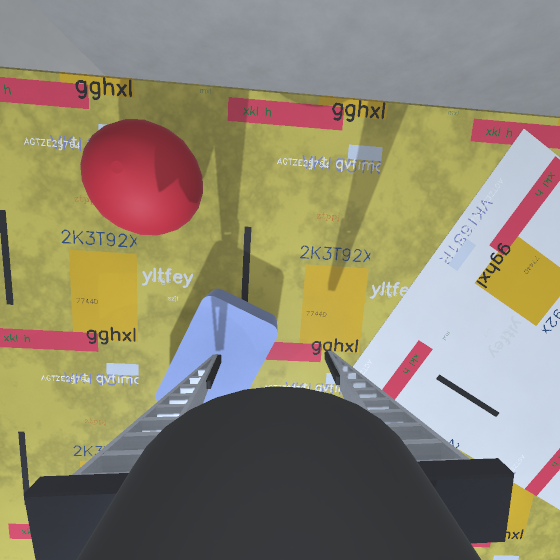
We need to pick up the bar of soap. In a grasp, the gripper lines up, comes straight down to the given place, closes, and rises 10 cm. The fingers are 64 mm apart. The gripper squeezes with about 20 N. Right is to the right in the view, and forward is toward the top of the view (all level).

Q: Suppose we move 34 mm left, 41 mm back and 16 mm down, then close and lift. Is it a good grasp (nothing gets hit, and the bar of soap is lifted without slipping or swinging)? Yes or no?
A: No

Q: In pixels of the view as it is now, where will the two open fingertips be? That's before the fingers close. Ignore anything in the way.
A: (178, 404) and (270, 401)

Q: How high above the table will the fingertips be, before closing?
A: 12 mm

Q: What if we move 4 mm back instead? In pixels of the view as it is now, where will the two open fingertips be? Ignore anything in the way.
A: (221, 364) and (324, 361)

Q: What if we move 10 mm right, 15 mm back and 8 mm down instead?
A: (239, 373) and (335, 370)

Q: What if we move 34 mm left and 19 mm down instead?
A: (176, 346) and (269, 344)

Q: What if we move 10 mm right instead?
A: (237, 357) and (339, 355)

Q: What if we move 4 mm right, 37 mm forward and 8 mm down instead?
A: (228, 296) and (330, 294)

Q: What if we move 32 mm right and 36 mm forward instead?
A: (273, 300) and (378, 297)
